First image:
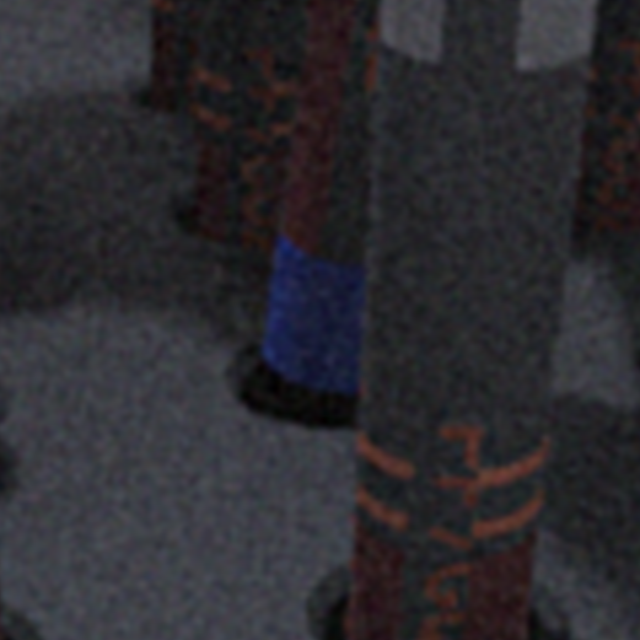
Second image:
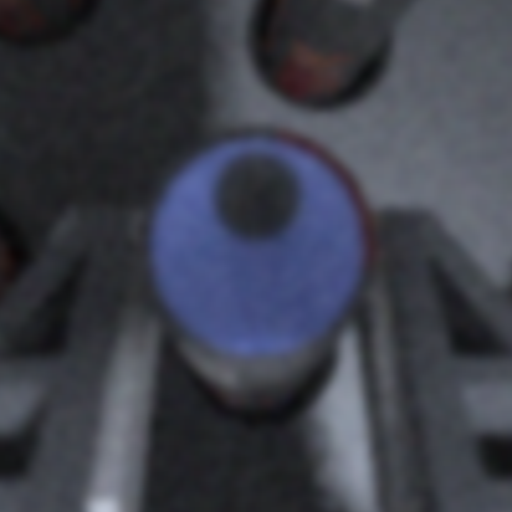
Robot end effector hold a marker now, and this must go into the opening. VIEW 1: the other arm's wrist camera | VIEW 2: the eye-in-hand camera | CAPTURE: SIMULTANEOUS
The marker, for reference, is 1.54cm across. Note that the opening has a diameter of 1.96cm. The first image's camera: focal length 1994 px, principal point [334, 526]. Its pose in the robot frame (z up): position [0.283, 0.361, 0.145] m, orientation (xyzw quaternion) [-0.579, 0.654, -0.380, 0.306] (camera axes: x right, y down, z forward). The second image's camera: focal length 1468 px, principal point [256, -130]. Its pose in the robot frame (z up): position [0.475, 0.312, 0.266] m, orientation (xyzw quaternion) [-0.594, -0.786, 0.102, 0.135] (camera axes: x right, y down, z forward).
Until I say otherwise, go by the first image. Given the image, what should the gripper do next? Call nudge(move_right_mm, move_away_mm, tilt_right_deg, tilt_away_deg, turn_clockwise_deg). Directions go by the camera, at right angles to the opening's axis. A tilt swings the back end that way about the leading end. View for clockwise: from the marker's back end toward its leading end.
nudge(-0.2, -1.8, -6, 0, 0)
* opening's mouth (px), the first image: [332, 378]
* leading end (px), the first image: [334, 364]
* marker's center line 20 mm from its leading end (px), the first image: [362, 187]
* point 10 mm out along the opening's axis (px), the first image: [336, 291]
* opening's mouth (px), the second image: [262, 340]
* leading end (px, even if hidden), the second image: [256, 351]
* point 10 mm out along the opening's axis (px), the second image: [269, 338]
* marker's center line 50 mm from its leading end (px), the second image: [256, 325]
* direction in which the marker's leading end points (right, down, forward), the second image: [0.00, 0.36, 0.93]
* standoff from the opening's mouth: 0.8 mm
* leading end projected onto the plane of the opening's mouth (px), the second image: [255, 351]
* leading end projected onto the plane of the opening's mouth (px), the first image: [334, 370]

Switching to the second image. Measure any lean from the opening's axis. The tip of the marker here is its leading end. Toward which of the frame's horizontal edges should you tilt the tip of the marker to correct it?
Toward the top edge

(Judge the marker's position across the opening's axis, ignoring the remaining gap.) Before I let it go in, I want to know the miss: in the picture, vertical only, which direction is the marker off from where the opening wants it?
Down

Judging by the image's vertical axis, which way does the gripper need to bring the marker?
Up
